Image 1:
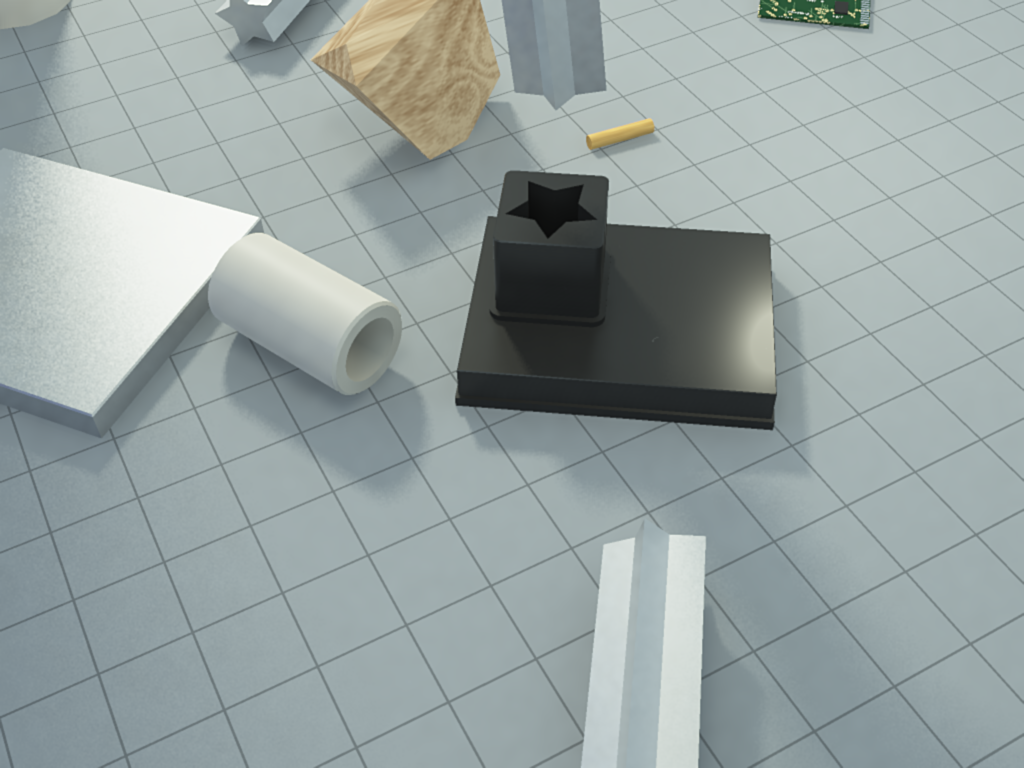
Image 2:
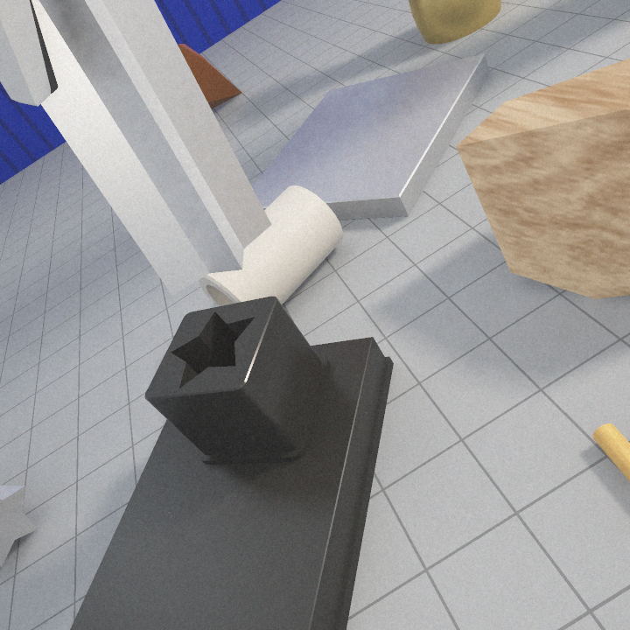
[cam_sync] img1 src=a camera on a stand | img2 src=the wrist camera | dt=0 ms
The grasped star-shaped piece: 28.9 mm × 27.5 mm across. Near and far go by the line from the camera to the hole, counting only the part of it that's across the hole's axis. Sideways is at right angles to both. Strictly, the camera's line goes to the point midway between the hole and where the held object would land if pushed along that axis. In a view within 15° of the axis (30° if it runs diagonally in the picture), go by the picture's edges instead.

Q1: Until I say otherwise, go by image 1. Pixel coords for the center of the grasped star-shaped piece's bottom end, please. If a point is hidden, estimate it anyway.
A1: (562, 83)
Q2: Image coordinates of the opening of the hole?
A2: (552, 207)
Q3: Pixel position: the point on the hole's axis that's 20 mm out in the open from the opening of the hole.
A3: (553, 156)
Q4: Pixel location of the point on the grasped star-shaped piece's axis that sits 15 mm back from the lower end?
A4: (557, 40)
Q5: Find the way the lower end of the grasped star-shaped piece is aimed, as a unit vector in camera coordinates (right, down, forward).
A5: [0.12, 0.69, 0.71]
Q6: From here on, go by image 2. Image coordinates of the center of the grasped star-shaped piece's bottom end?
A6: (215, 254)
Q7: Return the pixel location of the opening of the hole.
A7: (210, 346)
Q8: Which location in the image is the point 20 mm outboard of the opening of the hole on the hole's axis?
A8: (170, 298)
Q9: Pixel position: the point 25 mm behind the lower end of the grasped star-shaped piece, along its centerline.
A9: (159, 162)
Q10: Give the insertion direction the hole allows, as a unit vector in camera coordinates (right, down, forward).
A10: [0.44, 0.67, 0.60]
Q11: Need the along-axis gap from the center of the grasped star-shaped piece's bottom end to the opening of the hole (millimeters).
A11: 30.7
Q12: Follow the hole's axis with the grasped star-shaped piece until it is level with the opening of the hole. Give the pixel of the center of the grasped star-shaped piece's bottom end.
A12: (277, 337)
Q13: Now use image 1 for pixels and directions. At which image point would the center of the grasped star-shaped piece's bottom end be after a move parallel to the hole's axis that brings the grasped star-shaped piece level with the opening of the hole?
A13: (560, 162)
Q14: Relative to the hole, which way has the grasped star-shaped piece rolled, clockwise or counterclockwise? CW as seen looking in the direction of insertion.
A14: clockwise
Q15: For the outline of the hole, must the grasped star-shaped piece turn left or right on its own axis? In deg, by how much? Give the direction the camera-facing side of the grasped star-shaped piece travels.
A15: 2.3° right
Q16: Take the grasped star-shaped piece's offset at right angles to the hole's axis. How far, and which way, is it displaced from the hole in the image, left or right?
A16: 2.5 mm right
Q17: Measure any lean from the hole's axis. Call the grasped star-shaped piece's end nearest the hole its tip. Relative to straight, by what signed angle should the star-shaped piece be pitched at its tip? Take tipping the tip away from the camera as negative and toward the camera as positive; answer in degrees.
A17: -1.8°
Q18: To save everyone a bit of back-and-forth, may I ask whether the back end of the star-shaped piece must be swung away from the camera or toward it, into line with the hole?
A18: Toward
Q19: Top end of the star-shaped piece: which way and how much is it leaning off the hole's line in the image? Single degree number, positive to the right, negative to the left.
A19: -6.3°
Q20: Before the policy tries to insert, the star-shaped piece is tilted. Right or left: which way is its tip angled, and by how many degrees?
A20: Right, 6.3 degrees
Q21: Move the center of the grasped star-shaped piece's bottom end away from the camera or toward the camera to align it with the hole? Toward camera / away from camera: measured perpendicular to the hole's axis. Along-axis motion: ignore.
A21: toward
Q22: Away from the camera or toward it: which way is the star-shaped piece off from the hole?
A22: away
